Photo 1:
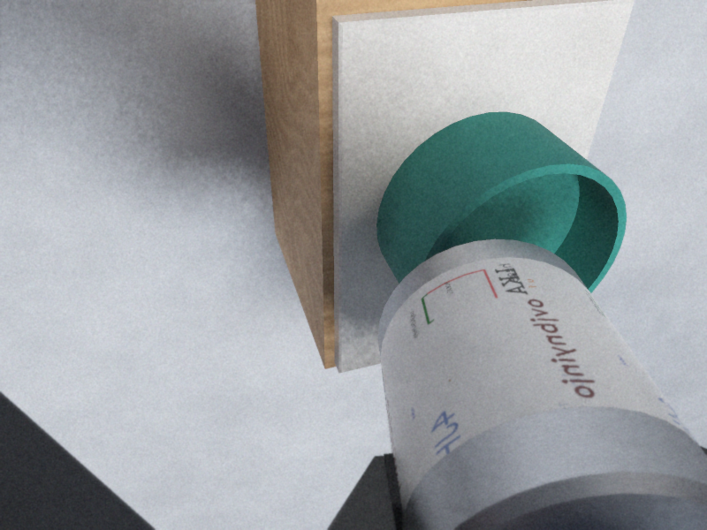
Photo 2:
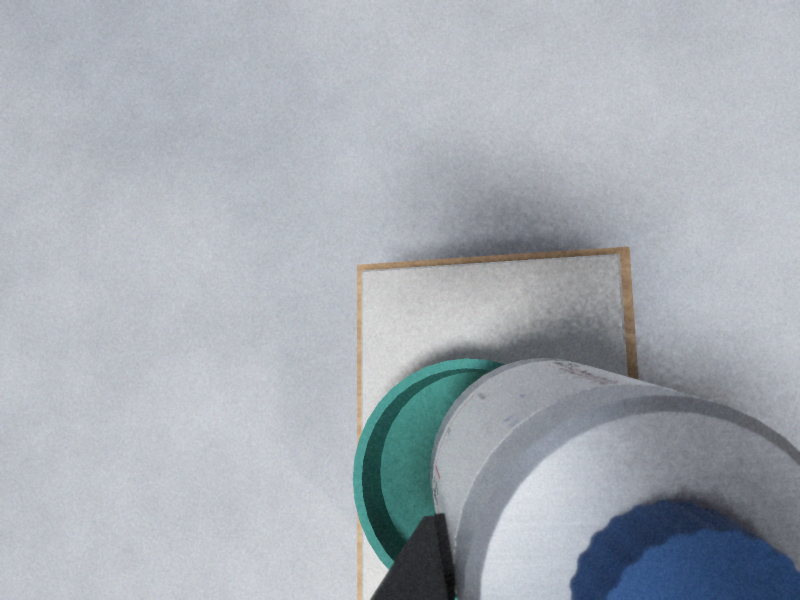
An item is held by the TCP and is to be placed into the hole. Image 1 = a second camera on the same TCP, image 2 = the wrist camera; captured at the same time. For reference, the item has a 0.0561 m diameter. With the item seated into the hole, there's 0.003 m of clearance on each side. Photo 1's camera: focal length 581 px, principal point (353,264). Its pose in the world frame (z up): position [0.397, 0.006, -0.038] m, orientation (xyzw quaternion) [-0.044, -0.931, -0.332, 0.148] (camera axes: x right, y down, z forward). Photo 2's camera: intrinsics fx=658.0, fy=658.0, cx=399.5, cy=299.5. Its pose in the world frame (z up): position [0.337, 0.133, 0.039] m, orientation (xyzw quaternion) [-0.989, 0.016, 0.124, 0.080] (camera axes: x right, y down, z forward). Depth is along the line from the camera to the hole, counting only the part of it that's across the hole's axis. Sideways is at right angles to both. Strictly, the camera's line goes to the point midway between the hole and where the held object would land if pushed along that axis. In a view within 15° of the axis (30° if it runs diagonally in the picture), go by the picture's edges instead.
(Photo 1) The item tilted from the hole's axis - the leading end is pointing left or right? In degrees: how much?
right, 7°
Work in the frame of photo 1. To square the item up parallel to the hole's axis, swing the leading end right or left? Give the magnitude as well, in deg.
left, 7°
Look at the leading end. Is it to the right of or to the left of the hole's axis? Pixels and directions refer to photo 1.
left
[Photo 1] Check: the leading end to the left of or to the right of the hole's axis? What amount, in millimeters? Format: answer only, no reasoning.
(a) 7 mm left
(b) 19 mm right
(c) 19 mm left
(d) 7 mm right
c
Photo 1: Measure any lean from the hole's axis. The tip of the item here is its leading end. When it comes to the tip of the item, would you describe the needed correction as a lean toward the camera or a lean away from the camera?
Toward
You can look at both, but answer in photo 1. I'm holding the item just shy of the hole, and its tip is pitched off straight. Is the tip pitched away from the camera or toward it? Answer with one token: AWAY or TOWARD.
AWAY
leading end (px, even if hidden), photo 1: (481,327)
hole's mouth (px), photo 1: (523,267)
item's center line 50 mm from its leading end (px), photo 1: (540,481)
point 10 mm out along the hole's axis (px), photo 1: (542,289)
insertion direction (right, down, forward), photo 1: [-0.31, -0.60, 0.74]
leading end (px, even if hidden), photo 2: (542,470)
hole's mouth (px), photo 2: (469,481)
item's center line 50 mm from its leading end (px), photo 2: (611,542)
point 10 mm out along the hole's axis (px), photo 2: (463,485)
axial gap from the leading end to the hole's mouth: 15 mm
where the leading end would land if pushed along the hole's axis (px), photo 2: (544,465)
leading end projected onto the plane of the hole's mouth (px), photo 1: (457,292)
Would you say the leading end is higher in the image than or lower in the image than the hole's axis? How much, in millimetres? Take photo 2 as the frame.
higher, 5 mm
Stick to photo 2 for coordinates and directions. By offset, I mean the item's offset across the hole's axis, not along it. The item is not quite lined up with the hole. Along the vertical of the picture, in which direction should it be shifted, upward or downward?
Downward
